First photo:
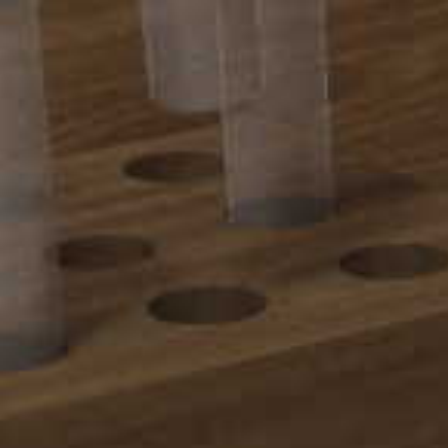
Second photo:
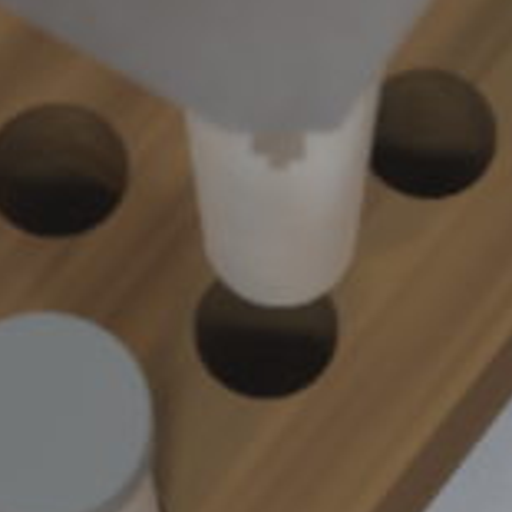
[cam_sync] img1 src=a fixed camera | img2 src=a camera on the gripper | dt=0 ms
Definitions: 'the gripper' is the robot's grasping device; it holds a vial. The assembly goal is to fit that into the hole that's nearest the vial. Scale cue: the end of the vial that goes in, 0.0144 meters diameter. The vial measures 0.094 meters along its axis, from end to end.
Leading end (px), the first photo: (209, 97)
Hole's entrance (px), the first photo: (207, 305)
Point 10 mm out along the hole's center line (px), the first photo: (202, 229)
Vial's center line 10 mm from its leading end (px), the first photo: (200, 20)
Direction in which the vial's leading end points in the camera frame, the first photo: [0.06, 0.84, 0.54]
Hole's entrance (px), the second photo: (266, 329)
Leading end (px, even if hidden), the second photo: (280, 234)
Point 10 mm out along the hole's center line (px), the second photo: (266, 301)
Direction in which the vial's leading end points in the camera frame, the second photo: [-0.11, 0.15, 0.98]
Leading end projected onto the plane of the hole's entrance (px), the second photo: (279, 314)
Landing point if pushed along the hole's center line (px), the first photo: (221, 302)

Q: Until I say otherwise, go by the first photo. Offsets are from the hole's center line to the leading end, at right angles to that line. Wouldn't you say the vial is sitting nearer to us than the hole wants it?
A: No

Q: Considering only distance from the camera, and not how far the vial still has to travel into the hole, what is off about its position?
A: It is too far from the camera

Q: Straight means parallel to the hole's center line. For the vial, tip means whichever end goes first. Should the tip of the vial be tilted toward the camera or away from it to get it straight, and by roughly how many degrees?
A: Toward the camera, 6°

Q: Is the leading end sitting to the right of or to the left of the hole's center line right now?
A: Right

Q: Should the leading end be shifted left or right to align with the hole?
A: Left

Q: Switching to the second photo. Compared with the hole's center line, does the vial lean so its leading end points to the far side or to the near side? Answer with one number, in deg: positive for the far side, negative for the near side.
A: 6

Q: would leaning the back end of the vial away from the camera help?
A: yes
